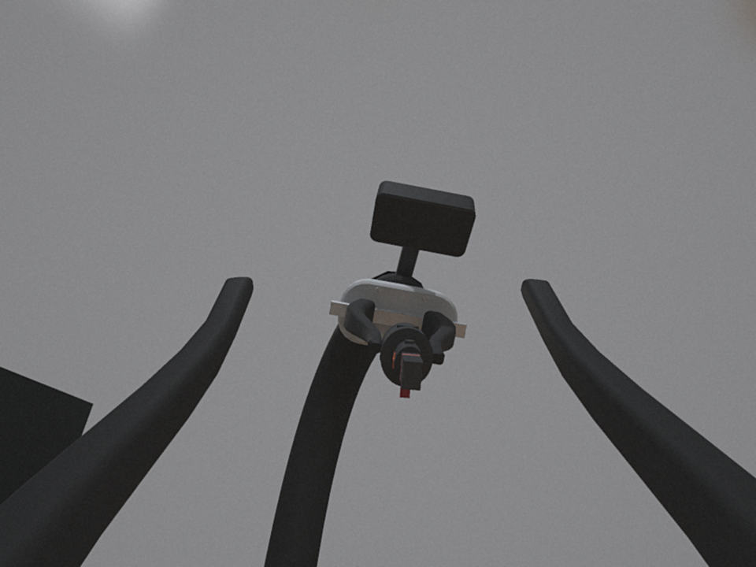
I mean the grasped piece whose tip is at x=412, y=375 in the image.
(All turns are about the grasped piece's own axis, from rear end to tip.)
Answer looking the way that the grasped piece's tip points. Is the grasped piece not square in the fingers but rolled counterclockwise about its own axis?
No
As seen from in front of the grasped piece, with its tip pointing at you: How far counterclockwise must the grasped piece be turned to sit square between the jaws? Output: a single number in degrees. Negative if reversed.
-6
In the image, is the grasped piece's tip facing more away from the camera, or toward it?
Toward
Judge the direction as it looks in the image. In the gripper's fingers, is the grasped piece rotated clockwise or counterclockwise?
Counterclockwise
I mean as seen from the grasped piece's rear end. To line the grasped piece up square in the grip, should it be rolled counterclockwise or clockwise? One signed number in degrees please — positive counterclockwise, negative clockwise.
6
